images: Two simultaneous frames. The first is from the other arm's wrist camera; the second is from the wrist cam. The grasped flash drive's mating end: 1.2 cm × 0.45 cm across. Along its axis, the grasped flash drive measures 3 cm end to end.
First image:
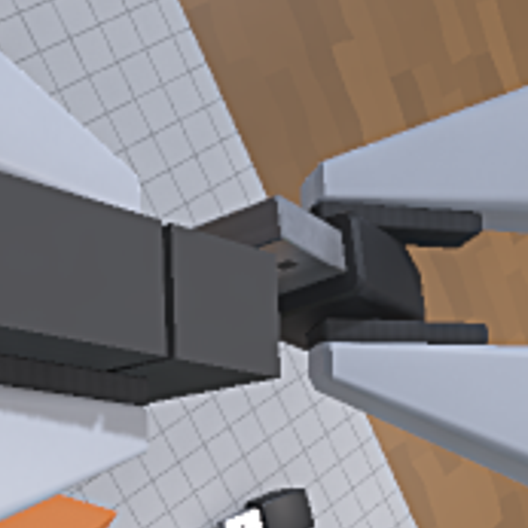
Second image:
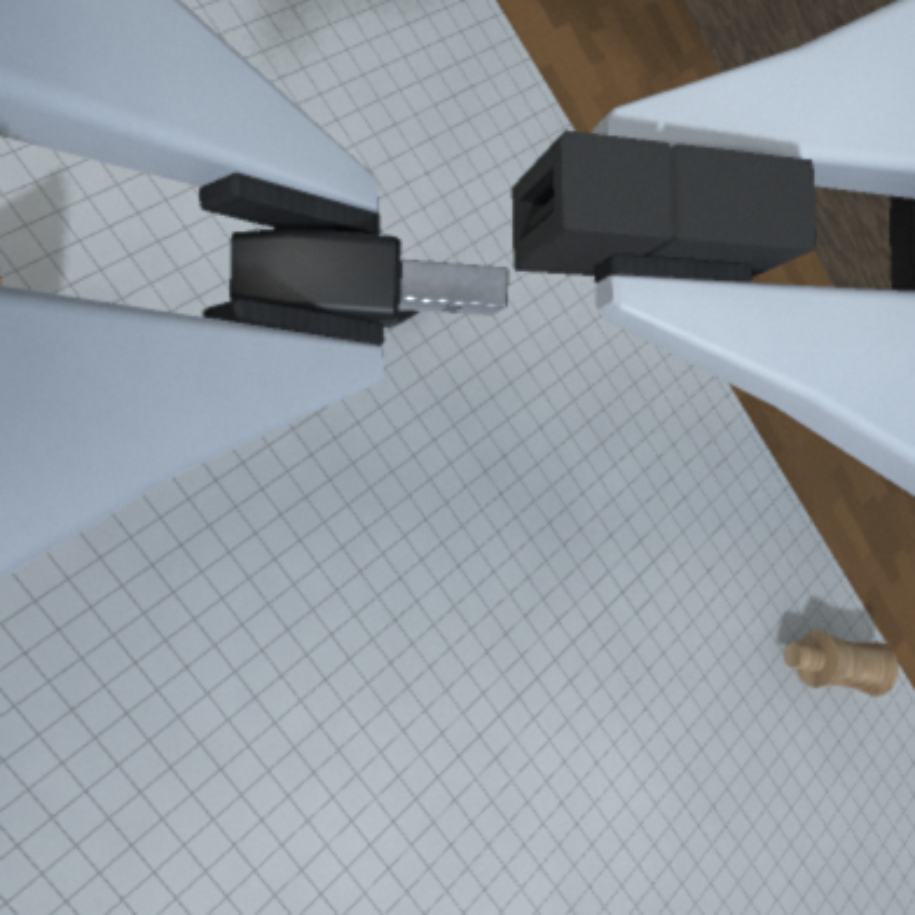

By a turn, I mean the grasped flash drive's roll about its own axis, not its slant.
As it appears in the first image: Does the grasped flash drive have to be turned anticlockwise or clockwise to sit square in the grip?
clockwise

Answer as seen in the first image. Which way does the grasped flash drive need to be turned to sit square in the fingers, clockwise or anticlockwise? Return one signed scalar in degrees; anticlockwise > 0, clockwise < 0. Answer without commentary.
-7

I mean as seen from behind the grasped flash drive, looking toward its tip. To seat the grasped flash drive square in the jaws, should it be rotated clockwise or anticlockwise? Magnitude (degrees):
7° anticlockwise

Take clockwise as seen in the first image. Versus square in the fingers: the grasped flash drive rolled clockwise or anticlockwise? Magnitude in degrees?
7° anticlockwise
